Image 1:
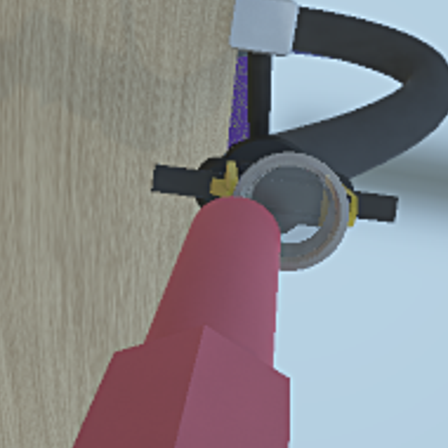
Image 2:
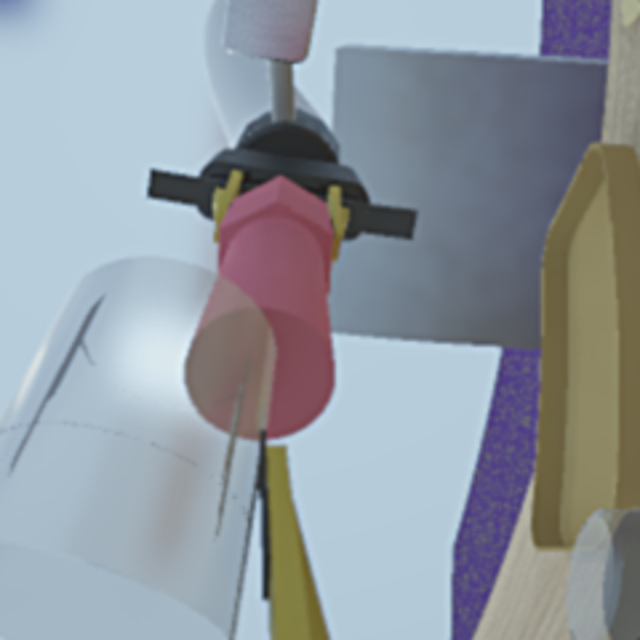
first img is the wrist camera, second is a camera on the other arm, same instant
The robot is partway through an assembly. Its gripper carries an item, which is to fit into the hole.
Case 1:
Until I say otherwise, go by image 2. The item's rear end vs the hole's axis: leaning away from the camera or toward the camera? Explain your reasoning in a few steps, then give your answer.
Tip at x=259, y=377
50 mm back along its center line: x=270, y=293
If it were straight, that would be at x=279, y=240
The difference has a component of 48.8 px away from the camera
At about 3.15 px/mm, that's 48.8 / 3.15 = 15.5 mm
Its rear end leans asin(15.5 / 50) = 18° that way, so its tip points toward the camera
Answer: away
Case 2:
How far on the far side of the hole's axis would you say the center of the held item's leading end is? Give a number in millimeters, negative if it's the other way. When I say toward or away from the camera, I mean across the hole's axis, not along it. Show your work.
Tip at x=259, y=377, hole at x=166, y=345
Gap along the axis ≈ 4.7 mm
Pushed straight in, it lands at x=256, y=394
Its miss has a component of 28.2 px away from the camera
Scale that way ≈ 3.79 px/mm
Offset = 28.2 / 3.79 = 7.4 mm
Answer: +7.4
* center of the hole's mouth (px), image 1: x=289, y=212
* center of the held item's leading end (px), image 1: x=234, y=239
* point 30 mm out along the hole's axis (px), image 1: x=289, y=221
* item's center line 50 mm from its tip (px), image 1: x=215, y=326
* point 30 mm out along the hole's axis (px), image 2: x=196, y=254
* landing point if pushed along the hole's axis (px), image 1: x=236, y=237
